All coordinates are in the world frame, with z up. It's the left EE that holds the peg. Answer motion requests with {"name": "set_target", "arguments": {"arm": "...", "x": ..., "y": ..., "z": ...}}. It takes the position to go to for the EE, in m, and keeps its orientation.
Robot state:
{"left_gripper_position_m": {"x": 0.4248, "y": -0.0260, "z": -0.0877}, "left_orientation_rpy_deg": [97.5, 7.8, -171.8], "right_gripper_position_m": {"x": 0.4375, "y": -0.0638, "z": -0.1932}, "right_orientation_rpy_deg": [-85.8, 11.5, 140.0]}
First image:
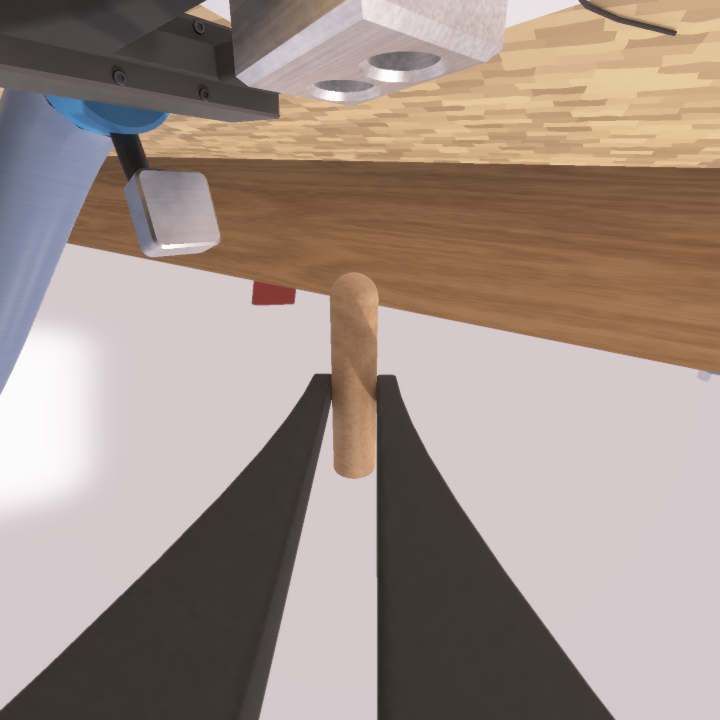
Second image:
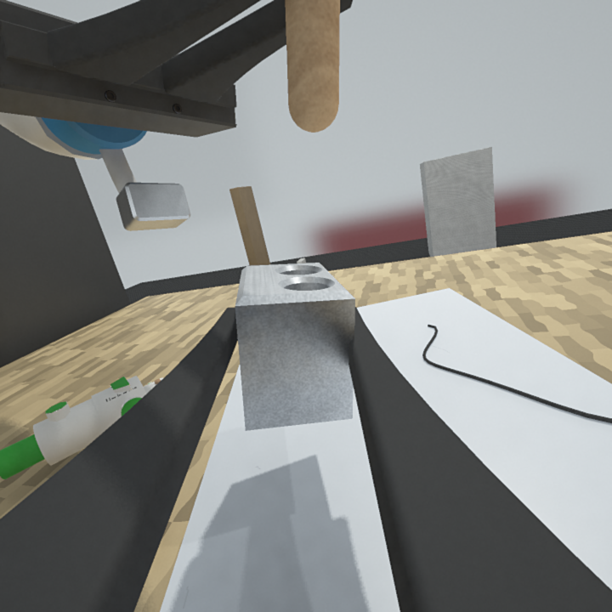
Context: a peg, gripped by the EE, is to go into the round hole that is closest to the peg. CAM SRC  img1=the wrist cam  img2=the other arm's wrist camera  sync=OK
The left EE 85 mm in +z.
{"name": "set_target", "arguments": {"arm": "left", "x": 0.4248, "y": -0.0260, "z": -0.0027}}

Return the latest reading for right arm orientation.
[-85.8, 11.5, 140.0]
